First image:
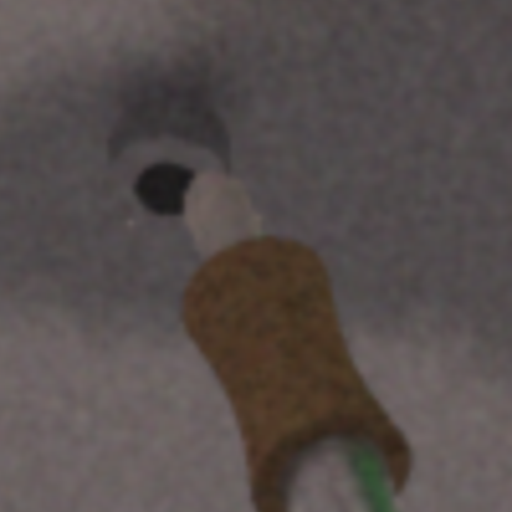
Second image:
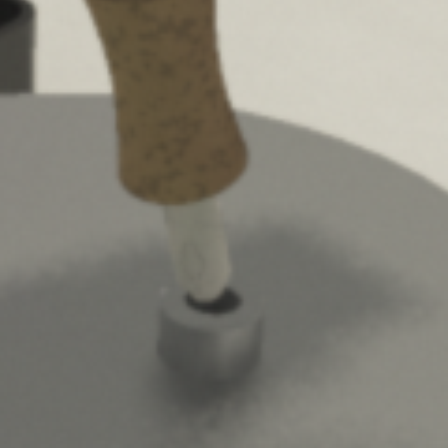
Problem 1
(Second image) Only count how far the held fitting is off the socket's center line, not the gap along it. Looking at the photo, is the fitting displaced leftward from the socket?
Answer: Yes

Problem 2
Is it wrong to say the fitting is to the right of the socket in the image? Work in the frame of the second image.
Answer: Yes

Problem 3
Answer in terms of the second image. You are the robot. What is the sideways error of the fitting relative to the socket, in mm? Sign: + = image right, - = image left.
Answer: -0.7 mm

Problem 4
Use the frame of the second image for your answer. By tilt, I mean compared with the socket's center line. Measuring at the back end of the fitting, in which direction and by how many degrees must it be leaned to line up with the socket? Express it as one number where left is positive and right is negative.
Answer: -11°

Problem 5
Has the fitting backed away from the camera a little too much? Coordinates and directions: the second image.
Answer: No

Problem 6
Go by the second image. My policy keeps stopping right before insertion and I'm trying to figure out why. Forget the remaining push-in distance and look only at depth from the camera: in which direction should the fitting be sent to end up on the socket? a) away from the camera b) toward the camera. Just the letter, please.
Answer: a

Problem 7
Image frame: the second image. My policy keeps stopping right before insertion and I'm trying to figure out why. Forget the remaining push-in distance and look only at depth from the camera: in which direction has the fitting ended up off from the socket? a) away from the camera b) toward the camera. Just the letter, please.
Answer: b

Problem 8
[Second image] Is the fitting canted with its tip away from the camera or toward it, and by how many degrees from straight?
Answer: Tip away from the camera, 9°

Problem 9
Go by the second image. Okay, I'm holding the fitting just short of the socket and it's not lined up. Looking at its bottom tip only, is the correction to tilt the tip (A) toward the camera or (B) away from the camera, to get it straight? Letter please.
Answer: A
